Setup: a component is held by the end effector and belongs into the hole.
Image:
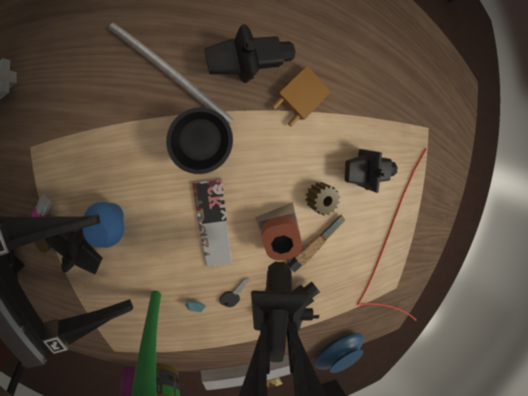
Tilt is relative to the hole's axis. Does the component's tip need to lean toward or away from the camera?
It needs to lean away from the camera.

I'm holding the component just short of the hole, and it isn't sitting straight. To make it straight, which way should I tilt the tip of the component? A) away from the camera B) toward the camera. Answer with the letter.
A

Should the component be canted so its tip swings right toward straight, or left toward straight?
Left

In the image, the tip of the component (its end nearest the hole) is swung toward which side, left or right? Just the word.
right

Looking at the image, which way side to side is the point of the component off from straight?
Right

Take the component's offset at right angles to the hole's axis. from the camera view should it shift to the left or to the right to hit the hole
to the right

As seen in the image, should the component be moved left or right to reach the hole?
Right
